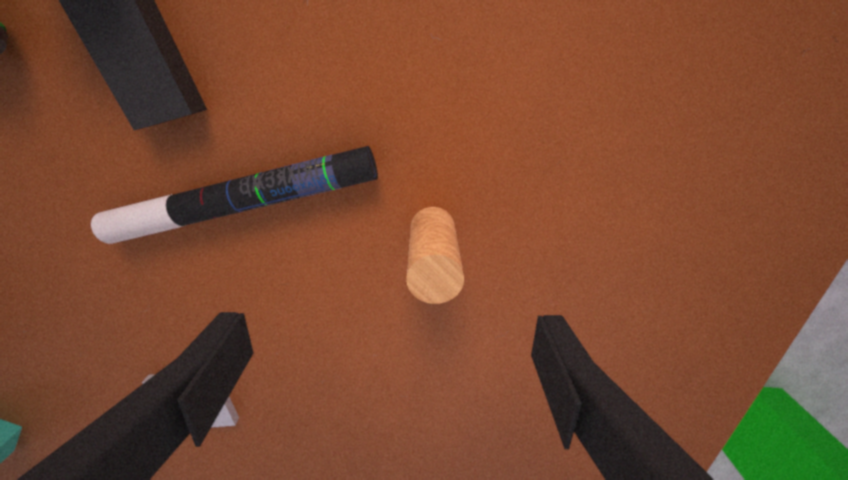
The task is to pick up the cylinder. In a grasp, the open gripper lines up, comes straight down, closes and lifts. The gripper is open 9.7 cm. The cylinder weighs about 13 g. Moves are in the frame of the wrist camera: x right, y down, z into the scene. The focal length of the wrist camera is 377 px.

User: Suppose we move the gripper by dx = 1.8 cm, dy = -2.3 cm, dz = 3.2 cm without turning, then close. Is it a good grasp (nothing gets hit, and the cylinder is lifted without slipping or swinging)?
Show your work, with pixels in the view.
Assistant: Open fingertips: [326, 260] and [553, 262]
Their height above the table: 4.1 cm
Way in: clear.
The fingers overlap it by 1.1 cm from their tips.
Width at the pads: 2.3 cm
Once gripped, the pads press on it head-on.
Weight: about 13 g
Center of mass: [433, 250], 0.3 cm horizontally from the middle of where it's gripped
The pads can hold that.
Answer: Yes
